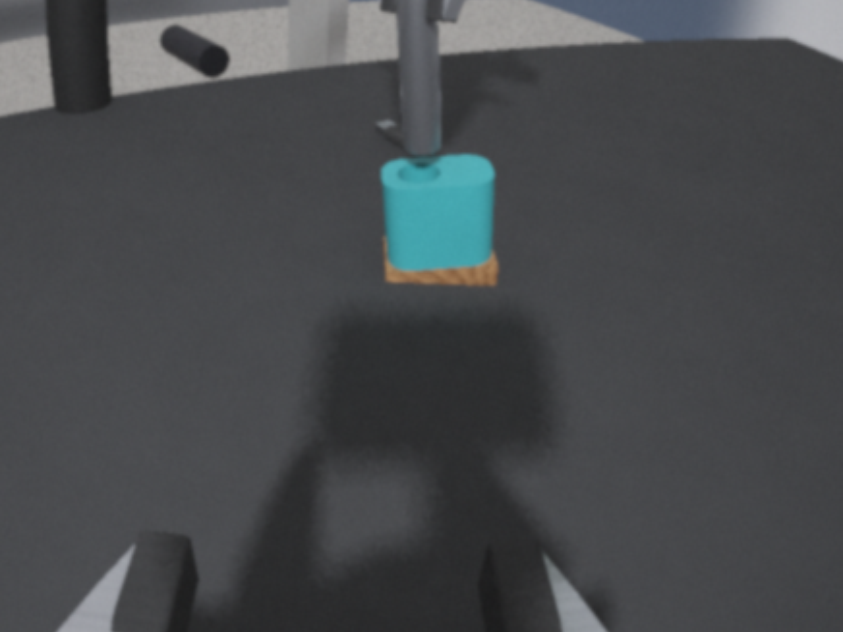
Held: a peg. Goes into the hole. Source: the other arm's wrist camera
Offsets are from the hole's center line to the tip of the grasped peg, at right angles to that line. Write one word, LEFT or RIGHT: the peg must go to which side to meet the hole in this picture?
LEFT
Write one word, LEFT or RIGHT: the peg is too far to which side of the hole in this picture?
RIGHT
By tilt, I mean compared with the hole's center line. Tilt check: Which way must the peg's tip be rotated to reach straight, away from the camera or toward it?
The tip must be rotated 7° toward the camera.
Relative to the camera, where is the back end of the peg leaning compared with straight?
Toward the camera
